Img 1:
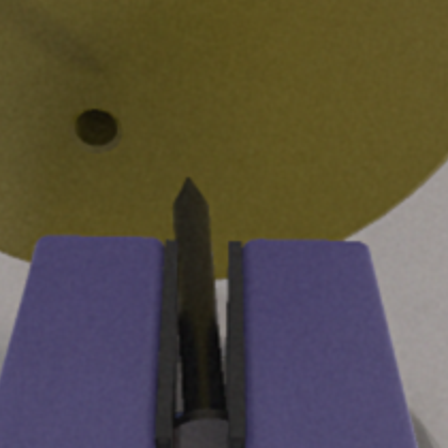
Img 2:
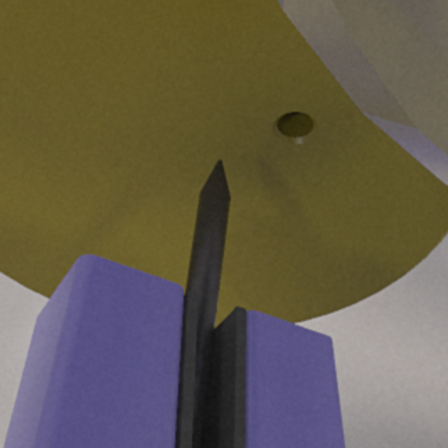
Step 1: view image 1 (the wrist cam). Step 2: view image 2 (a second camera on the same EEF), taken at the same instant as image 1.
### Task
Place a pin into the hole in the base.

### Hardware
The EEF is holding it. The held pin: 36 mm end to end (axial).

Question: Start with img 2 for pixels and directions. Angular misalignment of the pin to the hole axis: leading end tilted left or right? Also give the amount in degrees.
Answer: right, 3°
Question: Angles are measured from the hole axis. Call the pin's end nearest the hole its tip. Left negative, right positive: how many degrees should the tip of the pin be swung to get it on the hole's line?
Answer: -3°
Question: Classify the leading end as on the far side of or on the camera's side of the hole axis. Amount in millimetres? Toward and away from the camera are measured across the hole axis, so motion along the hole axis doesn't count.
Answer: camera's side, 4.0 mm
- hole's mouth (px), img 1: (95, 130)
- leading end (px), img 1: (188, 179)
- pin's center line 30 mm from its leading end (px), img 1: (204, 400)
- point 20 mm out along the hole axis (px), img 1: (78, 256)
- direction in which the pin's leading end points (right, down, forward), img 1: [-0.06, -0.59, 0.81]
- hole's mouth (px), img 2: (295, 128)
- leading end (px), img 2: (219, 161)
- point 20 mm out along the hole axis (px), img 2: (295, 276)
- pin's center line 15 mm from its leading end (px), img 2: (203, 281)
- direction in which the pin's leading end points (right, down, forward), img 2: [0.08, -0.82, 0.57]
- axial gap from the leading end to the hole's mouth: 8.7 mm
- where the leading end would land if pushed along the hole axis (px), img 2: (223, 99)
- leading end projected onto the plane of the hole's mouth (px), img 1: (190, 128)
